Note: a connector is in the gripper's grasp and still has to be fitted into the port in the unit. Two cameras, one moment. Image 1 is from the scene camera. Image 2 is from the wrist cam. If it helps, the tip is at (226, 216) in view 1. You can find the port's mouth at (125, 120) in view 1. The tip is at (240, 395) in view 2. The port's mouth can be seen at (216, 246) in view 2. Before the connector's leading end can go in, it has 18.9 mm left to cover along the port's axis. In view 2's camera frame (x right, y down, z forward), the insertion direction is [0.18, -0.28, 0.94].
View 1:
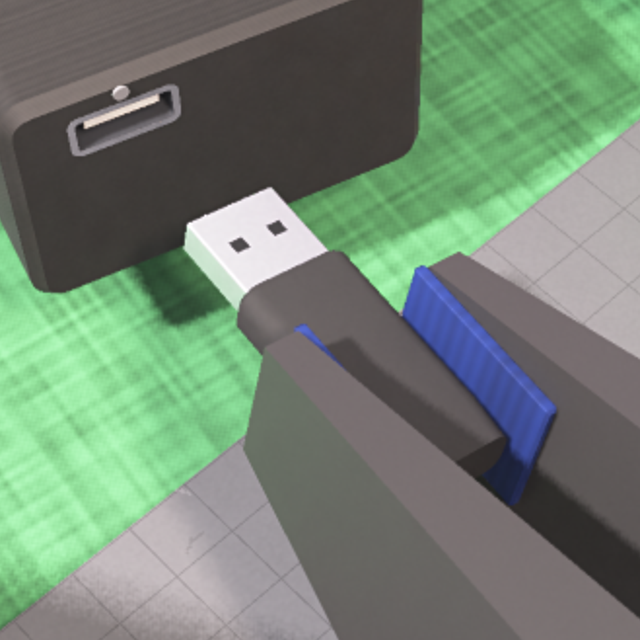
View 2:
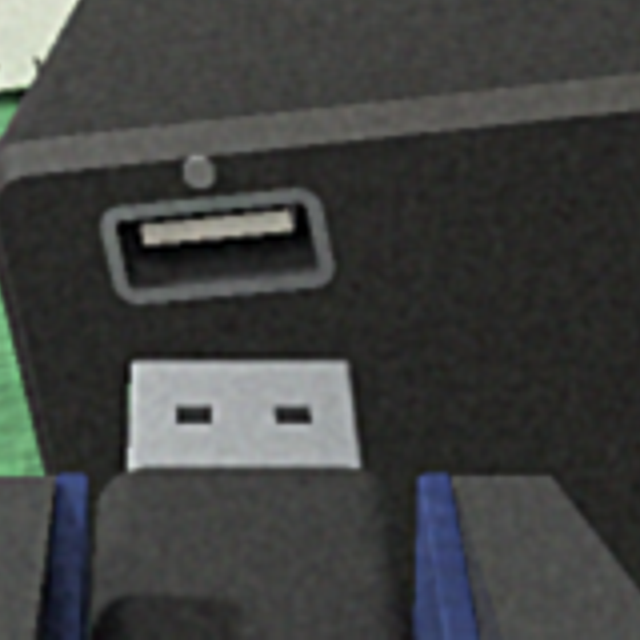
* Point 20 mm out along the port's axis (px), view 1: (193, 241)
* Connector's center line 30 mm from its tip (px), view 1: (384, 396)
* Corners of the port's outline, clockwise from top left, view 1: (73, 125), (170, 88), (174, 115), (79, 152)
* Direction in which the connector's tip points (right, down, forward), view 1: [-0.62, -0.68, 0.39]
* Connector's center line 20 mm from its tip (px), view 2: (250, 620)
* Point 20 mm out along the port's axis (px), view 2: (155, 421)
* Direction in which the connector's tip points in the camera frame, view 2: [0.00, -0.27, 0.96]
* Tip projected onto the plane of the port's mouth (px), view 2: (288, 231)
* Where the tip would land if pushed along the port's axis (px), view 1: (161, 103)

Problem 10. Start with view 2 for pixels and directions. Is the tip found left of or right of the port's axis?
Right

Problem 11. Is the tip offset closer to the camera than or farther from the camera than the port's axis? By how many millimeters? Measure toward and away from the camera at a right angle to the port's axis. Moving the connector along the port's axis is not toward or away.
Closer, 2.7 mm

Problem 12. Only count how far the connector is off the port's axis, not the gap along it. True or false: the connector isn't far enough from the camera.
True

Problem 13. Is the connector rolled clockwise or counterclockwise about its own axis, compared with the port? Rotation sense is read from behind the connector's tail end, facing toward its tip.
Clockwise

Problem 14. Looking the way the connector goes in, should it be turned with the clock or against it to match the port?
Against it

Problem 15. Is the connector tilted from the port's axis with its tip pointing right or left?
Left

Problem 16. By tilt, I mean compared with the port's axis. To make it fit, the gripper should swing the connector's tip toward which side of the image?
Right

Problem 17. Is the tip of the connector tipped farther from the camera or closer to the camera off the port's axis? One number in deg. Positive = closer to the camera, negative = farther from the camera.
-4

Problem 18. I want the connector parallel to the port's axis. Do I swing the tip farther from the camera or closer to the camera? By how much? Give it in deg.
Closer, 4°

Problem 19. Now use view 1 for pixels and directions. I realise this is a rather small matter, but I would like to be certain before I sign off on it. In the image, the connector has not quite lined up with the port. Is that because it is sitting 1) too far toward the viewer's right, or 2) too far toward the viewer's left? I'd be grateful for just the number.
1
